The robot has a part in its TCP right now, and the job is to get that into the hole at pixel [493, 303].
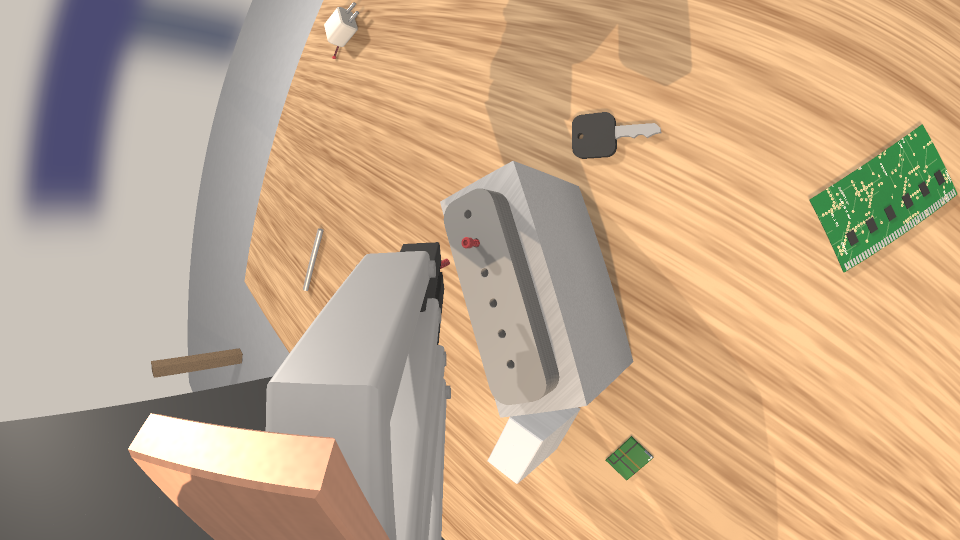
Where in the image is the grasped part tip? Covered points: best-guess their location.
[447, 261]
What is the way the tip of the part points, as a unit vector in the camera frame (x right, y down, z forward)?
[0.72, -0.37, 0.59]
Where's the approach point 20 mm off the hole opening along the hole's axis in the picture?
[462, 308]
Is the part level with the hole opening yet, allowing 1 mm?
no
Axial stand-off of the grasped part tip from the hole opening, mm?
15.9 mm
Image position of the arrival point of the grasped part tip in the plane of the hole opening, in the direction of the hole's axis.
[471, 261]
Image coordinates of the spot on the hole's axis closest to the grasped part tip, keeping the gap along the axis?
[469, 307]
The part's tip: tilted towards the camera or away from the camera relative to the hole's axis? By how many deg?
Hard to tell from this view: probably between 52 deg towards and 11 deg towards. A closer look or another angle would help.
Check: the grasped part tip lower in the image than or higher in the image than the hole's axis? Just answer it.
higher
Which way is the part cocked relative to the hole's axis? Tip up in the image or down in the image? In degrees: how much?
Hard to tell from this view: probably between 42 deg up and 8 deg up. I'd look again from closer, or from another side.
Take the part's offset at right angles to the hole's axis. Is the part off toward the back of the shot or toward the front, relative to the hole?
Toward the back
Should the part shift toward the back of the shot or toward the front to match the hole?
Toward the front
